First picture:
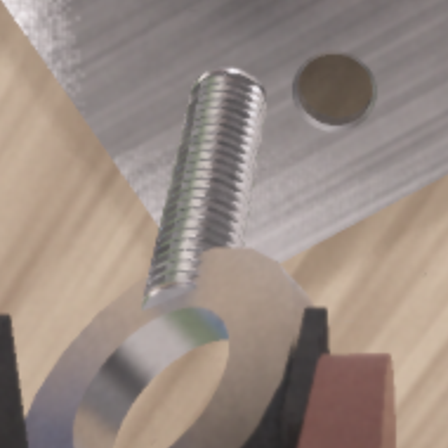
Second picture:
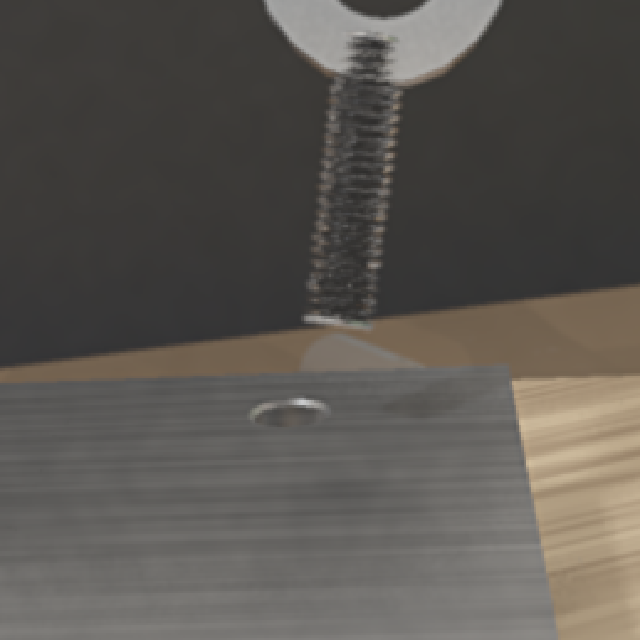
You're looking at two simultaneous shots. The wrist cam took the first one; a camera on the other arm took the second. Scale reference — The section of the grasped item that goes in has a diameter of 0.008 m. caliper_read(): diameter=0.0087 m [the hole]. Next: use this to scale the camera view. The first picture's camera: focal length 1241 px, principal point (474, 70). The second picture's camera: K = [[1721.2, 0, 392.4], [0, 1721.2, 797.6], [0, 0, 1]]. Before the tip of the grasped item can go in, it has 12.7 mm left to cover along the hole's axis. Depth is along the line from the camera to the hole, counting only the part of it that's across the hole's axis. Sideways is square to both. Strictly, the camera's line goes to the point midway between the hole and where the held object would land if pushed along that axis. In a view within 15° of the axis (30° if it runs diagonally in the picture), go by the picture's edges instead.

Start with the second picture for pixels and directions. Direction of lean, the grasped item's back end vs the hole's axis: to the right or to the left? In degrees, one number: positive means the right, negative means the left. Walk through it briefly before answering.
Tip at (338, 325)
30 mm back along its center line: (372, 37)
If it were straight, that would be at (322, 32)
The difference has a component of 52.0 px to the right
At about 9.55 px/mm, that's 52.0 / 9.55 = 5.4 mm
Its back end leans asin(5.4 / 30) = 10° that way, so its tip points to the left
Answer: 10
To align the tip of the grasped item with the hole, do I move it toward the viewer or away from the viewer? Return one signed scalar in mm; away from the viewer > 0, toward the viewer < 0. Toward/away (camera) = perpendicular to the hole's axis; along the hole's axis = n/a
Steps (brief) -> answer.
The second picture: tip at (338, 325), hole at (290, 412)
The first picture: tip at (229, 95), hole at (334, 91)
Let g be the gap along the axis, d the offset away from the second picture's camera, and s the offset to the right in the second picture
s ≈ 6.2 mm
In the second picture it looks 9.2 mm out along the axis: 0.95 g + 0.32 d - 0.01 s = 9.2
In the first picture it looks -10.5 mm across the axis (right is positive): 0.74 d - 0.67 s = -10.5
Solving: g = 12.6 mm, d = -8.6 mm
Answer: 8.6
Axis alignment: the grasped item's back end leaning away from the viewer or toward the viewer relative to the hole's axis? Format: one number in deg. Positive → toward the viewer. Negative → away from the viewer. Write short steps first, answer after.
If it were straight, the grasped item would be seen about 74° from end-on
It's seen about 92° from end-on
Its back end leans 92 - 74 = 18° away from the viewer, so its tip points toward the viewer
Answer: -18
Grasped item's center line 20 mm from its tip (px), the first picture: (202, 232)
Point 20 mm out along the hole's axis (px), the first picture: (318, 155)
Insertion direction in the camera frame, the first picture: [-0.02, -0.30, 0.95]
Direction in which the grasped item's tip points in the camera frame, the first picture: [-0.03, -0.61, 0.79]
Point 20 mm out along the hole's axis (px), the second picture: (277, 241)
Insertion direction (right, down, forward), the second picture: [0.04, 0.85, 0.52]
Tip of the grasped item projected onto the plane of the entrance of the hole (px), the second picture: (344, 434)
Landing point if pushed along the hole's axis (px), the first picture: (247, 59)
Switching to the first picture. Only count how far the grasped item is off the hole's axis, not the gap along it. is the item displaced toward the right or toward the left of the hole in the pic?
toward the left
